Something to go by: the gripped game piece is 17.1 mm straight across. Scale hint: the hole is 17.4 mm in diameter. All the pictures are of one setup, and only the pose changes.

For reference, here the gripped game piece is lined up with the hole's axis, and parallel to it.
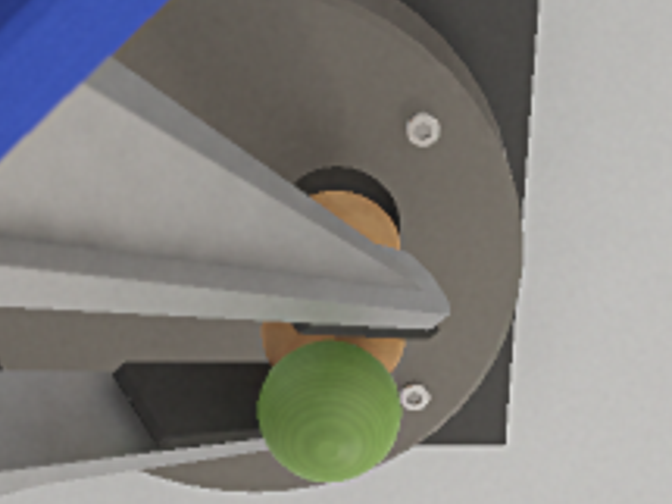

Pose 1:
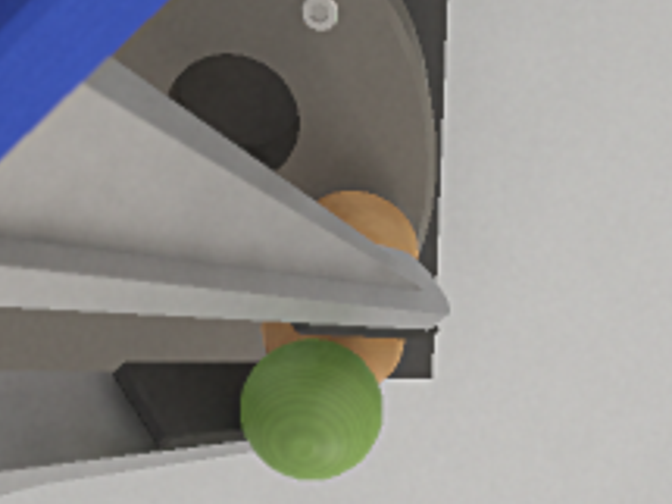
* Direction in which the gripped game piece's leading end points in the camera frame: [0.02, -0.51, 0.86]

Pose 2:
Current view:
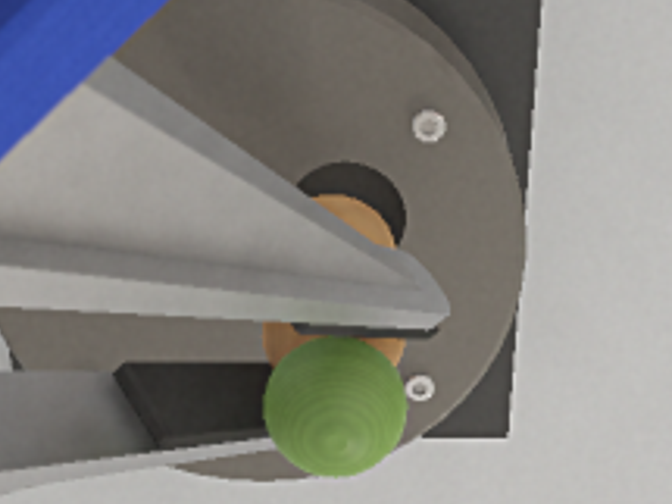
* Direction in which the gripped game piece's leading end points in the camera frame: [-0.12, -0.49, 0.86]

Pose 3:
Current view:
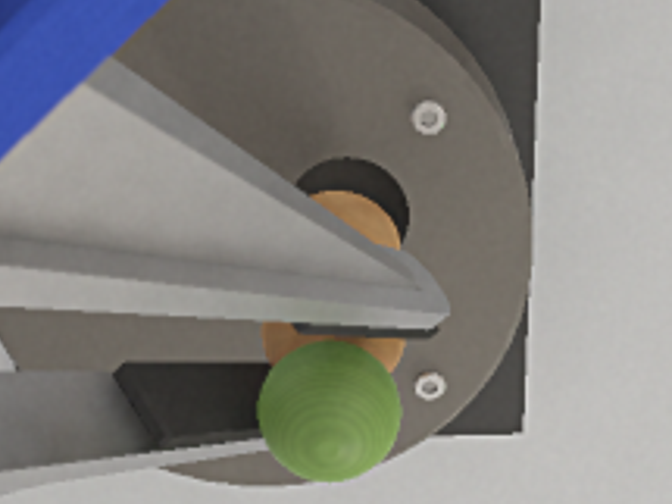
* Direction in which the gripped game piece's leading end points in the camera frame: [-0.08, -0.52, 0.85]

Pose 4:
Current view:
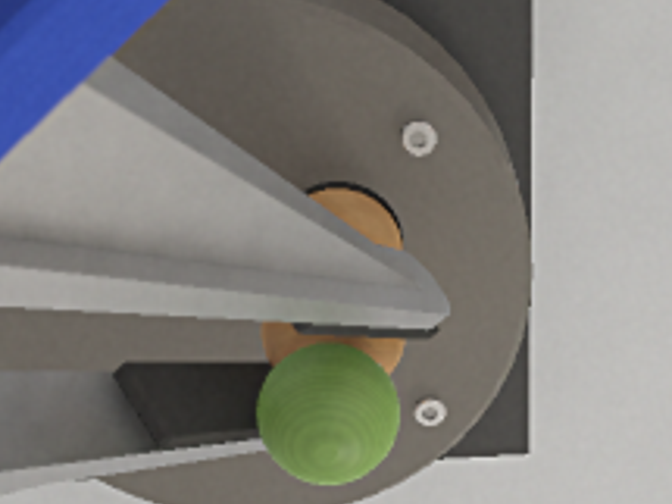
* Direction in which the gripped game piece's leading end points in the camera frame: [-0.08, -0.53, 0.85]

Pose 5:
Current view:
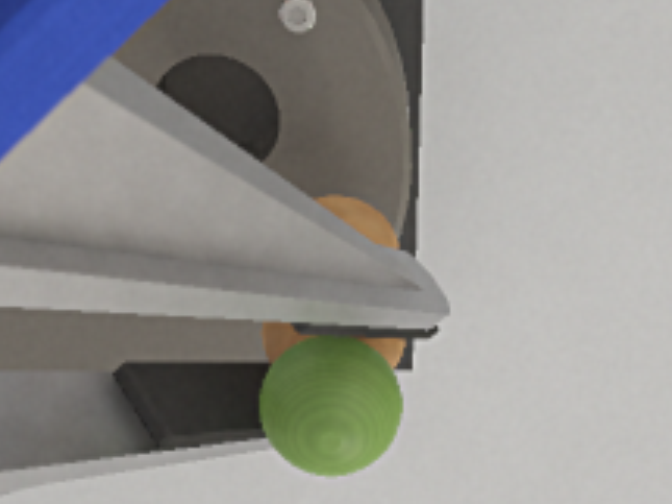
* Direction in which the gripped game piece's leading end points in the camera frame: [-0.09, -0.48, 0.87]

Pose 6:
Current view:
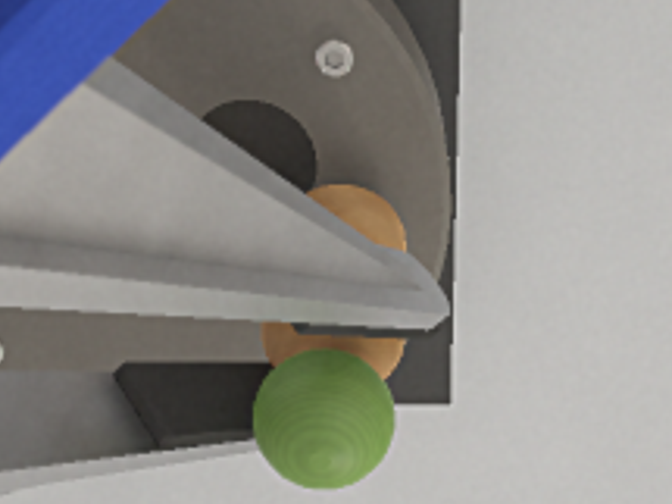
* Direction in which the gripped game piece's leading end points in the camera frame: [-0.05, -0.56, 0.83]

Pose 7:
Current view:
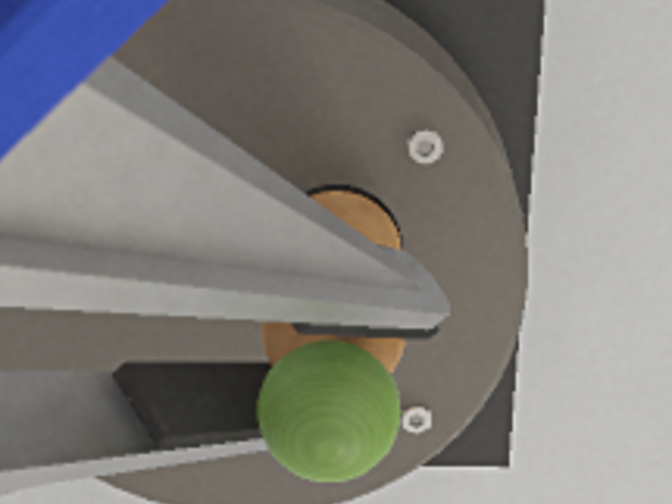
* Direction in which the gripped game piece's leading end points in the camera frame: [-0.08, -0.51, 0.85]
